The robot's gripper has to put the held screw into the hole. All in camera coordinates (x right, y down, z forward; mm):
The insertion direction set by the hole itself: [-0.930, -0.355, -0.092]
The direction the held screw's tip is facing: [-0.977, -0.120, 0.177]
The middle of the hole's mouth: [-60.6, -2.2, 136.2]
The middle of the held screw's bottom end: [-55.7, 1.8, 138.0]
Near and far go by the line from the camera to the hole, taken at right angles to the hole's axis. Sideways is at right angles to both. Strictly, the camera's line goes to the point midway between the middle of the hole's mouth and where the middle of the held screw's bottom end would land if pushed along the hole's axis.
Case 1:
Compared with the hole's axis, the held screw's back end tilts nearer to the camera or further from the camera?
Nearer

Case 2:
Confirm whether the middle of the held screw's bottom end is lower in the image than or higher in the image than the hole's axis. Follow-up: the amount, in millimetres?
Lower, 1.7 mm

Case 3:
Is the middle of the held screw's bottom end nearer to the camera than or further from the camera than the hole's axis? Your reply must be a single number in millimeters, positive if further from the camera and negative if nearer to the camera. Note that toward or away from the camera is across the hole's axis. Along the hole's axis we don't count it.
1.6

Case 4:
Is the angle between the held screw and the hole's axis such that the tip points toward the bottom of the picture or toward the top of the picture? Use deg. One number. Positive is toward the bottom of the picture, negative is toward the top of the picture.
11.3
